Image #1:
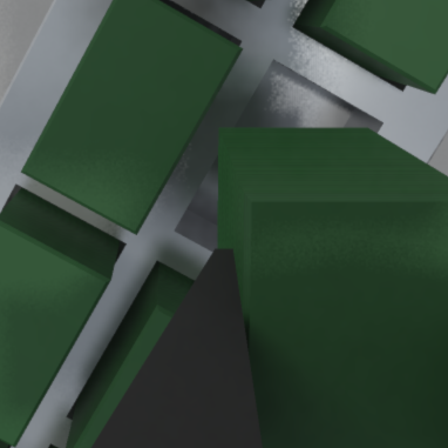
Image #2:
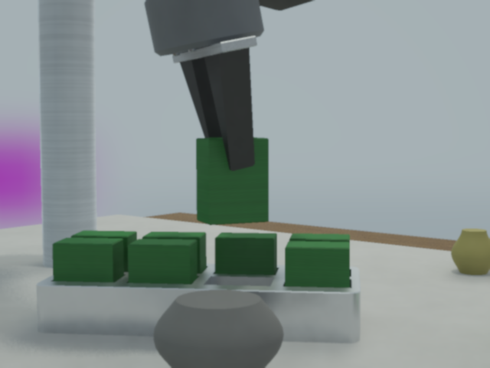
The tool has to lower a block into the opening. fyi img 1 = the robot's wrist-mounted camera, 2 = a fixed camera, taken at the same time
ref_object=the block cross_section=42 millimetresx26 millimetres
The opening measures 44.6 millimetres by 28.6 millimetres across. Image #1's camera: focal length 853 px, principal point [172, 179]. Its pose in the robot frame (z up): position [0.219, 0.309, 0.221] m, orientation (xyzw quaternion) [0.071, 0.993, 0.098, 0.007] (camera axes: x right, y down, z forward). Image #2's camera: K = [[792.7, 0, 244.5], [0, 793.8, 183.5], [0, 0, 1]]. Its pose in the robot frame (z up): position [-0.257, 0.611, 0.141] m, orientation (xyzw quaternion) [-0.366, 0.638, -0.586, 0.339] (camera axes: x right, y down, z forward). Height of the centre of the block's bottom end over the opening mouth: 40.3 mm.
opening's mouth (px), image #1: [277, 177]
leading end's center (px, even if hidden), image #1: [289, 242]
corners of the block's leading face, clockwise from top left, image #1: [222, 131], [361, 131], [352, 348], [220, 348]
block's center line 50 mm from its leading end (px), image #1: [343, 351]
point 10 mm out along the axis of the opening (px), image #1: [283, 186]
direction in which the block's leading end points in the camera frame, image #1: [0.00, -0.20, 0.98]
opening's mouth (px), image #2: [239, 281]
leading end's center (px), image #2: [232, 221]
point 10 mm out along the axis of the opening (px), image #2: [239, 266]
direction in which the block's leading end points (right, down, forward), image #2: [0.00, 1.00, 0.08]
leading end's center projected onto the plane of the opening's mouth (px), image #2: [232, 280]
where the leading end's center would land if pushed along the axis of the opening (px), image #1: [265, 194]
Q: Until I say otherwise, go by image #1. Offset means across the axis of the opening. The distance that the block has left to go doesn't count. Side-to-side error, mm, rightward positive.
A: -2.7 mm
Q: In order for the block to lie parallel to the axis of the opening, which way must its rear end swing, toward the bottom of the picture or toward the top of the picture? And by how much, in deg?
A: 0 degrees
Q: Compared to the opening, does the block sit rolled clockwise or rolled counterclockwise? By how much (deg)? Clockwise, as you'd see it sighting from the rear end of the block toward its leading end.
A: counterclockwise, 29 degrees
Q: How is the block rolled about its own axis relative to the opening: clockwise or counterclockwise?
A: counterclockwise
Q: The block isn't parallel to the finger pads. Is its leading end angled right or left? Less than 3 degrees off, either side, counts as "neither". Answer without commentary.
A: neither
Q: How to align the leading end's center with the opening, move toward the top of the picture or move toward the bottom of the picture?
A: up
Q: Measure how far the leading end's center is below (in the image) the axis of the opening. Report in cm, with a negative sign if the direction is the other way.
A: 0.40
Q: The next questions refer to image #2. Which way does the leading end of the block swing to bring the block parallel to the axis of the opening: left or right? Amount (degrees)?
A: 0 degrees
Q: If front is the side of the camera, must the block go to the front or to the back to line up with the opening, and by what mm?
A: To the front, 1.1 mm.
